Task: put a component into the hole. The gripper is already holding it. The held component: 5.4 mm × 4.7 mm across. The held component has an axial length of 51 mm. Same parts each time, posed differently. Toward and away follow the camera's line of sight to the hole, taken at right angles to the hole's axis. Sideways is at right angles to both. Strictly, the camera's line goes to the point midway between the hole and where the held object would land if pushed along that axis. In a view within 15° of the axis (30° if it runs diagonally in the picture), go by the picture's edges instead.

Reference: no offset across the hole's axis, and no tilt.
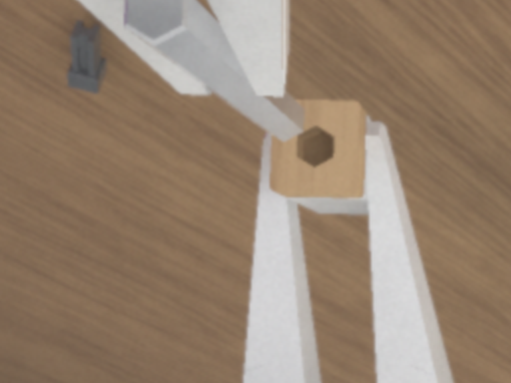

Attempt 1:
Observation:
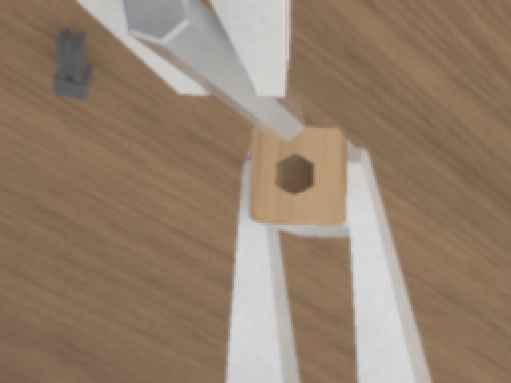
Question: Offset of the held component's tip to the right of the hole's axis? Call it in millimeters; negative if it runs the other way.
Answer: 2.1
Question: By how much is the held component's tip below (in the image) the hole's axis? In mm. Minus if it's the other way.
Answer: -4.4
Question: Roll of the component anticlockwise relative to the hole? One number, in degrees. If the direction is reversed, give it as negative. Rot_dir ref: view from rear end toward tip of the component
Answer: 12.4
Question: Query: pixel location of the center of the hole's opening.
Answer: (295, 174)
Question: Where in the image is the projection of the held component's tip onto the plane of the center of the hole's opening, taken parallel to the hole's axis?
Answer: (310, 143)
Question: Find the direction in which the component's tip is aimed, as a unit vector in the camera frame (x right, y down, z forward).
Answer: [-0.03, 0.08, 1.00]

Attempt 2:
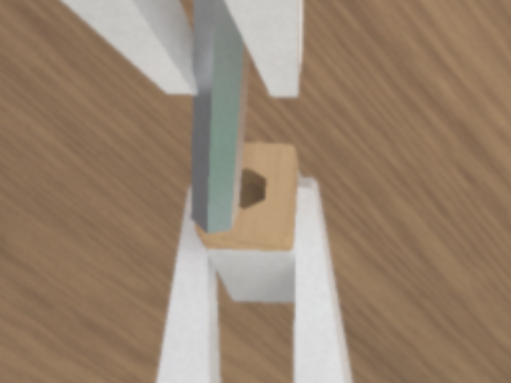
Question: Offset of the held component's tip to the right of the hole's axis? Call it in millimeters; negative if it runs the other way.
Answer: -4.8
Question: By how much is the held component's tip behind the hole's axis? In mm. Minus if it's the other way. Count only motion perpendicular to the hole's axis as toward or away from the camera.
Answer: -8.9
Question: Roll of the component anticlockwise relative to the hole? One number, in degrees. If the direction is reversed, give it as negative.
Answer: -13.0
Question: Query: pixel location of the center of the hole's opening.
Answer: (245, 188)
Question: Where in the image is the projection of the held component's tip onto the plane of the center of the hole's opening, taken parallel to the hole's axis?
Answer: (234, 259)
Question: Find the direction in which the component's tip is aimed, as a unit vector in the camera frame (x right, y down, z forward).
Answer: [-0.25, 0.56, 0.79]

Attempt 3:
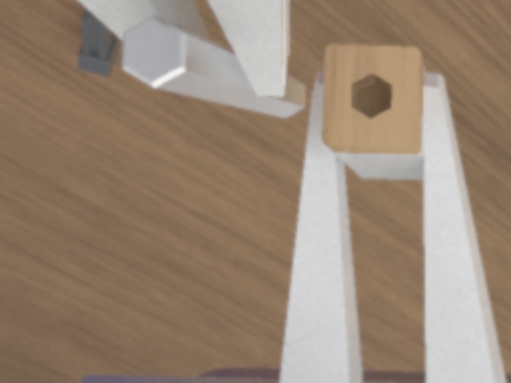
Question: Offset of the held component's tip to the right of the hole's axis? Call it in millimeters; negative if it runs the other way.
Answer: -9.2
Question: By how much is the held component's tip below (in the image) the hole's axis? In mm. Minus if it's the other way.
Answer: 2.0
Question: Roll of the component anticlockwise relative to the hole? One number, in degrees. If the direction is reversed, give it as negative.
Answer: 0.3
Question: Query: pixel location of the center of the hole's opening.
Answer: (371, 95)
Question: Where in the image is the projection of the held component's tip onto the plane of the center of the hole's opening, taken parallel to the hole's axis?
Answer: (301, 110)
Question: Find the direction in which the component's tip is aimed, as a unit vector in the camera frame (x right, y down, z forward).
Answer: [-0.02, -0.04, 1.00]

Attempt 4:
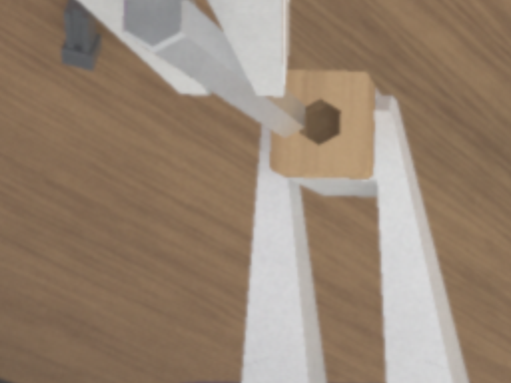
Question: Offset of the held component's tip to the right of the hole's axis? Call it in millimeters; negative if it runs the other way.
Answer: -2.7
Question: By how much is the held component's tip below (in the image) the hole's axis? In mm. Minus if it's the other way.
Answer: 0.6
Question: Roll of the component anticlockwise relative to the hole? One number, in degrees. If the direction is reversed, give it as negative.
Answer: 0.0
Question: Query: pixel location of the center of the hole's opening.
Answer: (319, 121)
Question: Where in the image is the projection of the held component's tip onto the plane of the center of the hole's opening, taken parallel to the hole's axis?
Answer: (298, 126)
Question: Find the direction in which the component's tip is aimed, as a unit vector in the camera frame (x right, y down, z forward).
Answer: [-0.03, 0.06, 1.00]

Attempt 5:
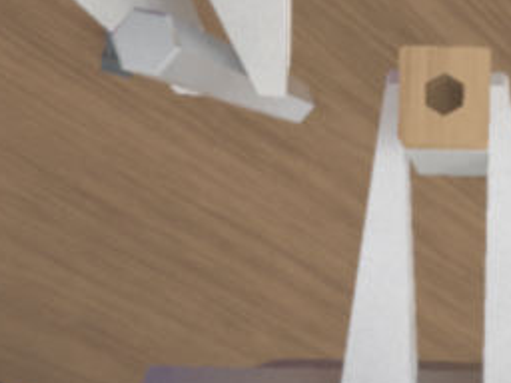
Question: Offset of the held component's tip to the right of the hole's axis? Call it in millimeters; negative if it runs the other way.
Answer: -17.7
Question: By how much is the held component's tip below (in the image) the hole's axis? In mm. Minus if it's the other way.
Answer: 4.1
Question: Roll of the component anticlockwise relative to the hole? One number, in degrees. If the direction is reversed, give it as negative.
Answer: 20.2
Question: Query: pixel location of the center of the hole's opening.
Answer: (444, 94)
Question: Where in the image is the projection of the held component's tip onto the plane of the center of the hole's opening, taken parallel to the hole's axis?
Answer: (314, 123)
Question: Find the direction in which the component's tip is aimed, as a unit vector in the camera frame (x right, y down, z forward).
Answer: [0.00, -0.01, 1.00]

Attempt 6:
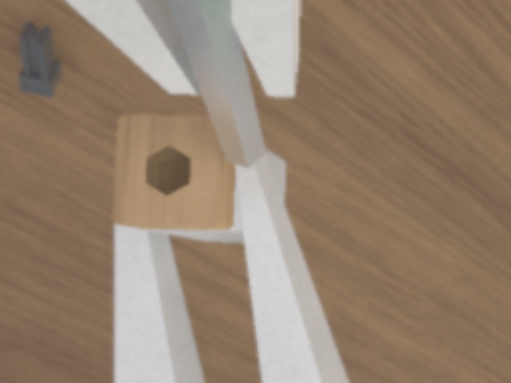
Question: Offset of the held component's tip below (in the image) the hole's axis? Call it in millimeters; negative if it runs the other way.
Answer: -6.4
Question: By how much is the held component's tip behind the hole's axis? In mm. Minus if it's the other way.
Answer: -7.1
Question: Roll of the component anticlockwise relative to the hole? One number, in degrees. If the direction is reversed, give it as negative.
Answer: 14.7
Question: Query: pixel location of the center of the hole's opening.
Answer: (168, 170)
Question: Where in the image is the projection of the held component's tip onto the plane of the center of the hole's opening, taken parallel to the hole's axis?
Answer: (245, 148)
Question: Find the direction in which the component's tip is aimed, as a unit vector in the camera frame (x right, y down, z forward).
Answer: [-0.17, 0.22, 0.96]

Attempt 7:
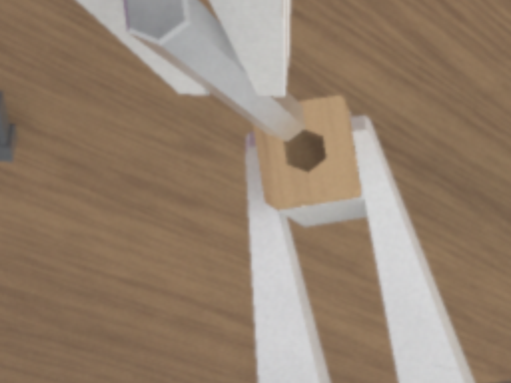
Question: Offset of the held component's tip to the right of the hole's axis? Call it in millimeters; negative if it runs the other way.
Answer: -0.8
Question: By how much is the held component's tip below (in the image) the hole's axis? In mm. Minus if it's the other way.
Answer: -1.6
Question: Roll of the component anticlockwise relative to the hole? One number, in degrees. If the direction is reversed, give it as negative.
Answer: -1.0
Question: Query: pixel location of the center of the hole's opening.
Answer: (305, 150)
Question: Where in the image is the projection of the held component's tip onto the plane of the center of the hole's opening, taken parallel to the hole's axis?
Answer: (299, 138)
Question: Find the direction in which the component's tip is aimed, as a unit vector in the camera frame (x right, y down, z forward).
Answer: [-0.03, 0.08, 1.00]
